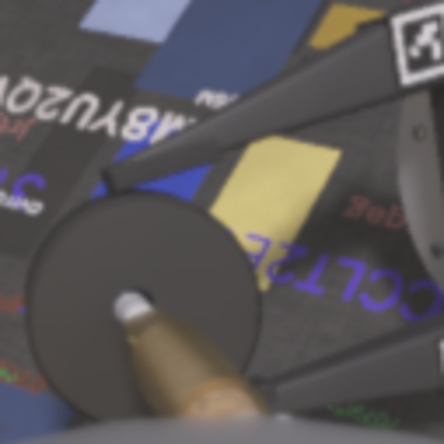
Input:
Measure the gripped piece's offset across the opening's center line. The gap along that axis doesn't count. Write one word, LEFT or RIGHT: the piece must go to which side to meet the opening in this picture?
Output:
RIGHT
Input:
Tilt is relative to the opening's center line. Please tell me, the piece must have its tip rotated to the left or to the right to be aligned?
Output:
To the right.
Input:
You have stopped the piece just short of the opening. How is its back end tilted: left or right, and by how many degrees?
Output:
Right, 4.6°
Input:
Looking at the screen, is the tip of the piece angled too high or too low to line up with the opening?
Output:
Too high
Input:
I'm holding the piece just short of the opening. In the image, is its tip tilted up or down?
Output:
Up
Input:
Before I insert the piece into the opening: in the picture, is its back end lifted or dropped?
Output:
Dropped
